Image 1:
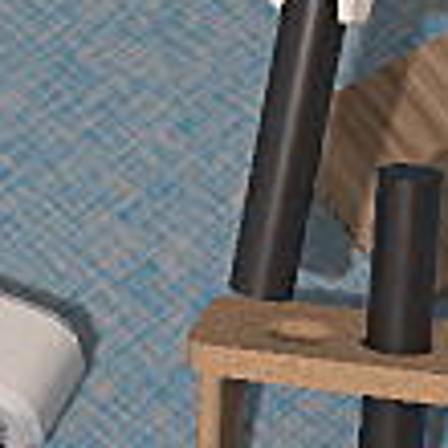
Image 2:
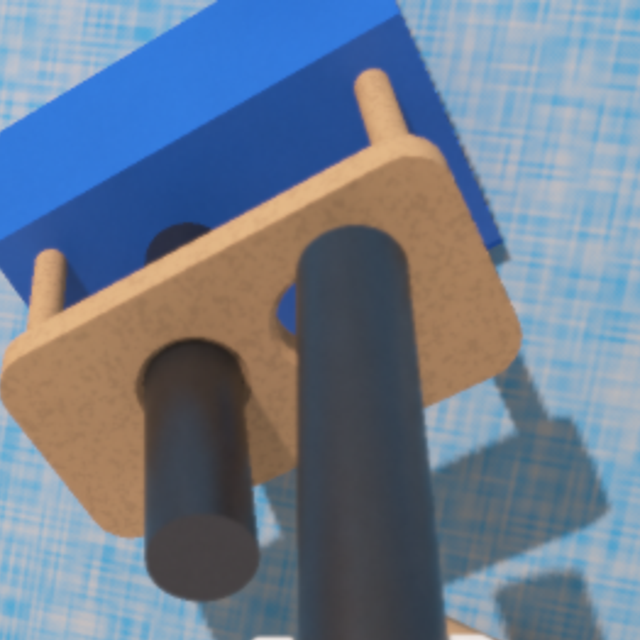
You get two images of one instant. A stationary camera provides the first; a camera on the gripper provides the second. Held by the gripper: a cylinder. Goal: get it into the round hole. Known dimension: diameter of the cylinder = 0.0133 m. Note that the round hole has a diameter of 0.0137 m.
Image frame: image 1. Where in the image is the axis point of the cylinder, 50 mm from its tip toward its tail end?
[307, 50]

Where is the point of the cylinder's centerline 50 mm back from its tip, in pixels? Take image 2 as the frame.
[369, 586]

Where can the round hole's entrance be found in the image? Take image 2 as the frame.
[329, 320]

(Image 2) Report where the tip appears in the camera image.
[352, 273]

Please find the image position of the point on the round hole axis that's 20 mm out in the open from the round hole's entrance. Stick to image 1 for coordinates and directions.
[305, 237]

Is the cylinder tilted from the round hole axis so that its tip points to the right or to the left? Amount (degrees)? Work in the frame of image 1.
left, 7°

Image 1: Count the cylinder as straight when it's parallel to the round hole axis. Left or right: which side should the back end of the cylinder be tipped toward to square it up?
Left

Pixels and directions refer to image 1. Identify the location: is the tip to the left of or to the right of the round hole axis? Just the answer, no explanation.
left

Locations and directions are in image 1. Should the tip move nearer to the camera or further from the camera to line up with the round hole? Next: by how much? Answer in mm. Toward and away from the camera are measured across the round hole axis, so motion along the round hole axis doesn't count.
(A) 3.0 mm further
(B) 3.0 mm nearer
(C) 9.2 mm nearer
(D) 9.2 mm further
D

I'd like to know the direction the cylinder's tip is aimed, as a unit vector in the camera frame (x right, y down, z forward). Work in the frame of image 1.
[-0.18, 0.97, 0.15]

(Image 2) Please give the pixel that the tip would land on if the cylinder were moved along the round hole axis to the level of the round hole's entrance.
[342, 231]

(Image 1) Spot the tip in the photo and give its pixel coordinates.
[260, 291]

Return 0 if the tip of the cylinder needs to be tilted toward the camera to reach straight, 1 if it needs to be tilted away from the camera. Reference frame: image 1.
1

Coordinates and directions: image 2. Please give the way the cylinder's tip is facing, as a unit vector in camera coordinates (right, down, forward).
[0.07, -0.74, 0.67]

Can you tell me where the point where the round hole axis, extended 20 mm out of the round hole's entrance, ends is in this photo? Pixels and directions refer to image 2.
[346, 406]

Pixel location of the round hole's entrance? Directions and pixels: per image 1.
[299, 331]

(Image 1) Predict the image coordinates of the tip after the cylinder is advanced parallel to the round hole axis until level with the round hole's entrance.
[257, 342]

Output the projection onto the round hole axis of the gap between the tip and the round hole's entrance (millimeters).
10.7 mm
